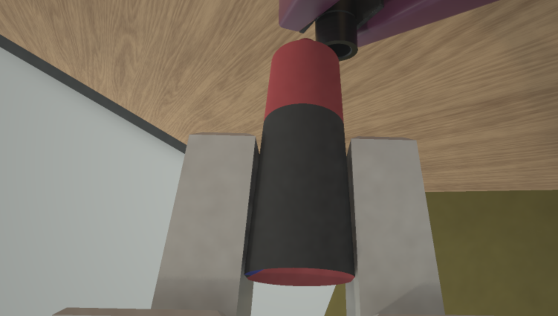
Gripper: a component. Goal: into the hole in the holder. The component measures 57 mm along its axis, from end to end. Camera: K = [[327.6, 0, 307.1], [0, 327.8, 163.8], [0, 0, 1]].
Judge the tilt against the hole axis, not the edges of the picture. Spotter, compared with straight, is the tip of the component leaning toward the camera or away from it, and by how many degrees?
Away from the camera, 19°

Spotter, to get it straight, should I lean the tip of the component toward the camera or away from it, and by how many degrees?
Toward the camera, 19°

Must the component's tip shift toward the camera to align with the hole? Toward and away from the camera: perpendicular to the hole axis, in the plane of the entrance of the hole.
no

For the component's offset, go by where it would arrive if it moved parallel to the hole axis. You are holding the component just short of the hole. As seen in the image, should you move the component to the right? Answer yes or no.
Yes

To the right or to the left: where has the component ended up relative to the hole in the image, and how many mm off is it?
To the left, 8.1 mm

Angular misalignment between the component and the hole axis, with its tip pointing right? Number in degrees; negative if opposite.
+1
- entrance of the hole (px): (336, 51)
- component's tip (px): (305, 46)
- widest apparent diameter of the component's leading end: 22 px
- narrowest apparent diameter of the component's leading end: 17 px
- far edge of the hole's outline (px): (336, 58)
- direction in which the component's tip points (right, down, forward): [0.02, -0.88, 0.47]
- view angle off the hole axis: 62 degrees

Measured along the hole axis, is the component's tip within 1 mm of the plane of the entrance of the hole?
yes
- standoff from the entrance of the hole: 1.0 mm
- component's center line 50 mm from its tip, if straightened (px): (309, 247)
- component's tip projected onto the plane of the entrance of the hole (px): (305, 43)
